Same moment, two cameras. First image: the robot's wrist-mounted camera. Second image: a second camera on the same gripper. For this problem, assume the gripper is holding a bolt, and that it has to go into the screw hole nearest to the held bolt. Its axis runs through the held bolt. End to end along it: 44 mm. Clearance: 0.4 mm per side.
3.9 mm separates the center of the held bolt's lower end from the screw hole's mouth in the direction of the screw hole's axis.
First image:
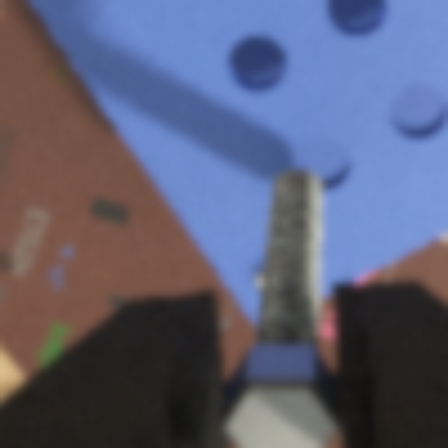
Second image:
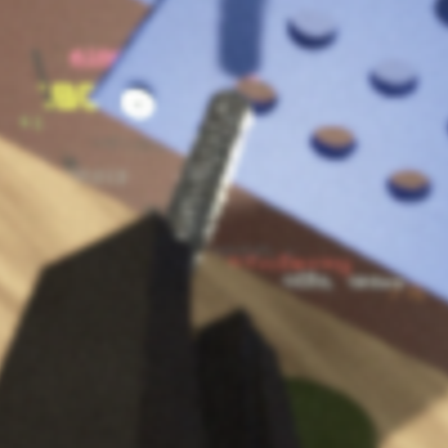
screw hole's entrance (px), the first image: (321, 164)
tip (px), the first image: (297, 189)
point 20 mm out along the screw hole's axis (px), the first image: (326, 241)
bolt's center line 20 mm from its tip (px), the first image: (290, 281)
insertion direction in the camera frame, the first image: [0.00, -0.45, 0.89]
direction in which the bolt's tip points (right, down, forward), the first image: [0.04, -0.50, 0.86]
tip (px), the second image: (230, 104)
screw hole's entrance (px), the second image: (254, 97)
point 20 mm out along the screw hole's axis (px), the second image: (229, 201)
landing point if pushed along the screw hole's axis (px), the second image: (235, 85)
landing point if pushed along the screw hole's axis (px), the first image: (297, 175)
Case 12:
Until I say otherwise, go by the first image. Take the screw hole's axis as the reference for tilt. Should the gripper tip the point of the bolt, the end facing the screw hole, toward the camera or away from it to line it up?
Away from it
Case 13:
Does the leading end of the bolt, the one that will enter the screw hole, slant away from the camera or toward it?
toward
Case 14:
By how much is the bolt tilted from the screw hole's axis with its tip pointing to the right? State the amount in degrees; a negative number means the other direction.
2
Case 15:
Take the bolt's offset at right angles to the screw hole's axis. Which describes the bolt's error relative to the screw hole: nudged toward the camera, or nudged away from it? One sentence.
It's nudged away from the camera.
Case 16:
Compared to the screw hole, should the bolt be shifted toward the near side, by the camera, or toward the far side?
Toward the near side, 1.3 mm.
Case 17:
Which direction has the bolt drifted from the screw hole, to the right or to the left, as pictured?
It has drifted to the left.
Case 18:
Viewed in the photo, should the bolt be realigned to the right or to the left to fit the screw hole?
Right
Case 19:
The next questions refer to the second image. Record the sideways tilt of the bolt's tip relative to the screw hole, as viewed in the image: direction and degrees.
Right, 4°
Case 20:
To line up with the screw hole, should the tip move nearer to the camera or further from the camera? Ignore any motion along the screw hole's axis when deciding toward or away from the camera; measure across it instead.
further
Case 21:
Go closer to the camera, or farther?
Farther.
